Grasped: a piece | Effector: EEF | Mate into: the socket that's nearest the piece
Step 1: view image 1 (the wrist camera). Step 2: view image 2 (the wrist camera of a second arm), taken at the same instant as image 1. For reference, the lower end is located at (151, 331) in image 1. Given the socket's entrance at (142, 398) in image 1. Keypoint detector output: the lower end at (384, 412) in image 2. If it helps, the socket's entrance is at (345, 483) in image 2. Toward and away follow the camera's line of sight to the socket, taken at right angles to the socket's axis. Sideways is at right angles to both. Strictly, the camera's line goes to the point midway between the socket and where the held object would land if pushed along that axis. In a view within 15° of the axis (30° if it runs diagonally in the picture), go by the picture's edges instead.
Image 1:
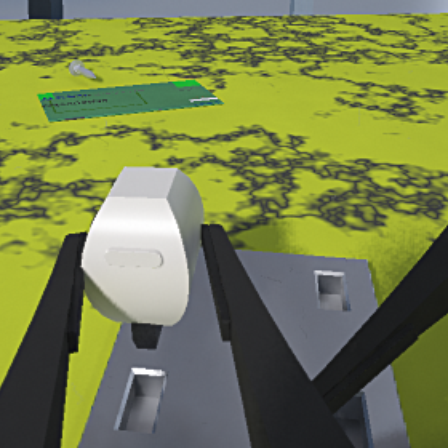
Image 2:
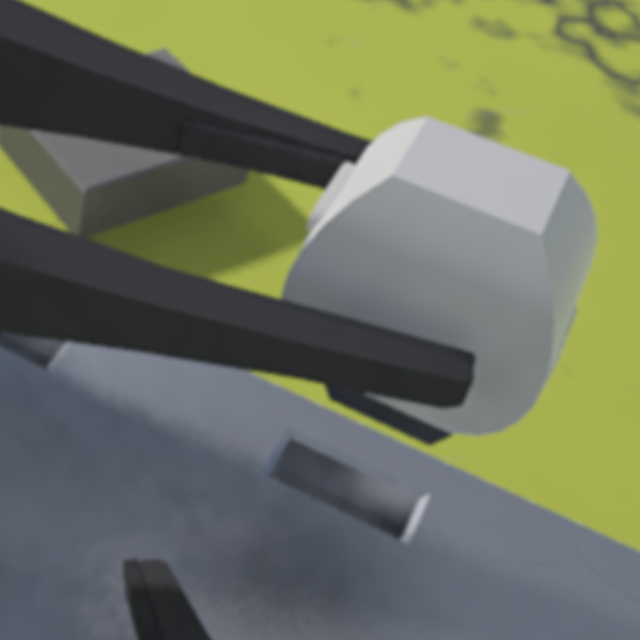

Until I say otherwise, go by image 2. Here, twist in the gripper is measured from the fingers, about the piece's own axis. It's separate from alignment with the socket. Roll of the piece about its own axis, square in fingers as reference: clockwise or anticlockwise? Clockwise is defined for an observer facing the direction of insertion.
Clockwise
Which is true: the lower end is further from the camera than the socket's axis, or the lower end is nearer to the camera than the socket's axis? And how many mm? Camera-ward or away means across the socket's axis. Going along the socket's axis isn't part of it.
2.3 mm nearer
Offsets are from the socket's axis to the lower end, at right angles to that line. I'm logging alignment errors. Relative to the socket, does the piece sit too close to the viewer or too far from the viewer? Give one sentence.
It sits too close to the viewer.
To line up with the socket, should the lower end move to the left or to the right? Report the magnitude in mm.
1.1 mm left
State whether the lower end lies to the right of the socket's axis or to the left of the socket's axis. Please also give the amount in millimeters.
1.1 mm right
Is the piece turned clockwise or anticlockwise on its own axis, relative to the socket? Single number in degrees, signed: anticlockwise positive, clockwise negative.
0
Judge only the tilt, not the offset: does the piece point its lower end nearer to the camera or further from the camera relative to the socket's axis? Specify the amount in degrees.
2° nearer
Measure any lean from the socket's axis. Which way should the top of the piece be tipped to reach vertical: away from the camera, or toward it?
toward
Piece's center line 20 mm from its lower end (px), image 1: (148, 255)
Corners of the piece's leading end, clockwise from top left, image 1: (148, 313), (165, 314), (156, 349), (137, 348)
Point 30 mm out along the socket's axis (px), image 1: (141, 289)
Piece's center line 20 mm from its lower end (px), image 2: (431, 296)
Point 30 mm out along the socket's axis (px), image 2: (405, 333)
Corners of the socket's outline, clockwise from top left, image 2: (290, 433), (422, 495), (403, 536), (269, 472)
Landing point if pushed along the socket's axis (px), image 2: (348, 499)
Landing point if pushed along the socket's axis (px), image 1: (152, 396)
